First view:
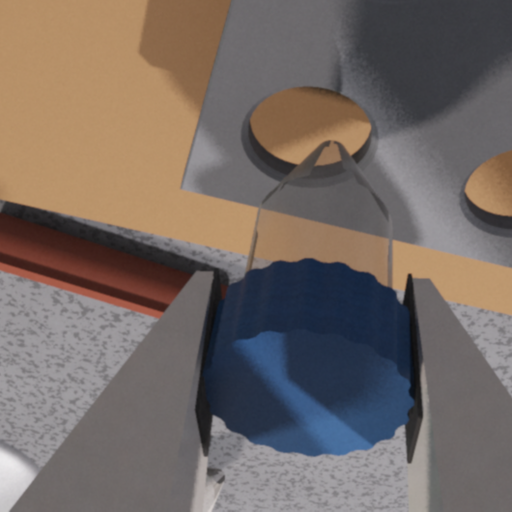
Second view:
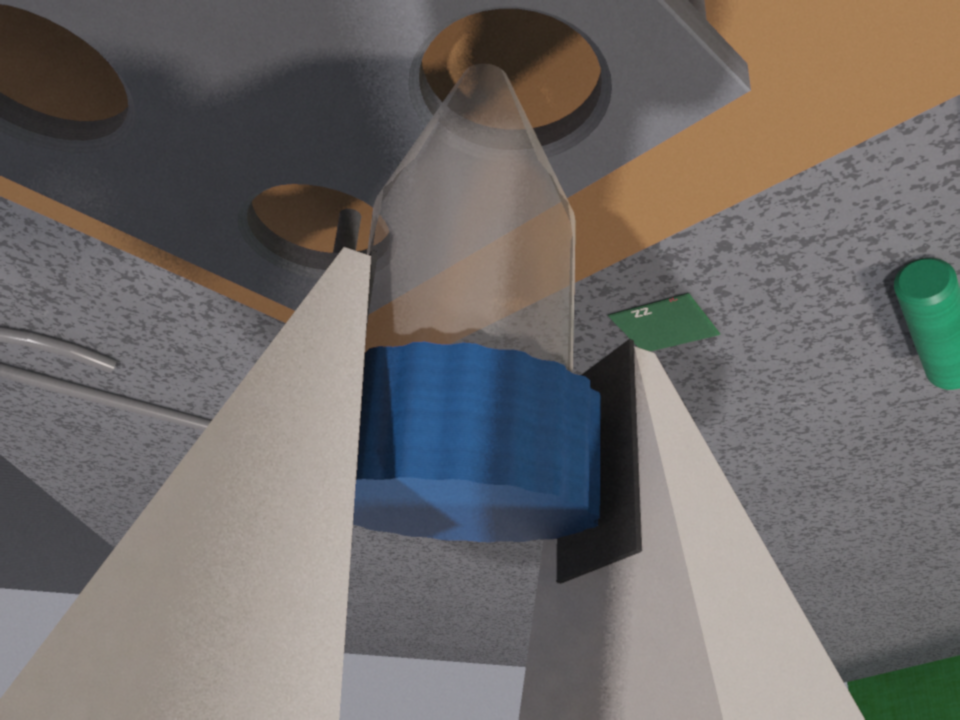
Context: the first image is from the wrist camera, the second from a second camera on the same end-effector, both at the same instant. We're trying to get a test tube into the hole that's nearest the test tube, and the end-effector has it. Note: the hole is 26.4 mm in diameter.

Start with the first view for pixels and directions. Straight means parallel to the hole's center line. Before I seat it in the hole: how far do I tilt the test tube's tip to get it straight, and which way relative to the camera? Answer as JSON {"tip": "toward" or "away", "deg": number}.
{"tip": "toward", "deg": 5}
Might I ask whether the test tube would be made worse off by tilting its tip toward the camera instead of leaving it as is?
No
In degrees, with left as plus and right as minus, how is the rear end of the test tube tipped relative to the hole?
+2°
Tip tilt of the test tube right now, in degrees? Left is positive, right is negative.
-2°
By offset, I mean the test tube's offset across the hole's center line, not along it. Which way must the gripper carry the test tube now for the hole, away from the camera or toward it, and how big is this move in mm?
Toward the camera, 1.8 mm.
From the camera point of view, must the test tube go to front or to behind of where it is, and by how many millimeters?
To front, 1.8 mm
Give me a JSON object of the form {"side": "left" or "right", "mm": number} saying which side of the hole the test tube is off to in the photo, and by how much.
{"side": "right", "mm": 4.8}
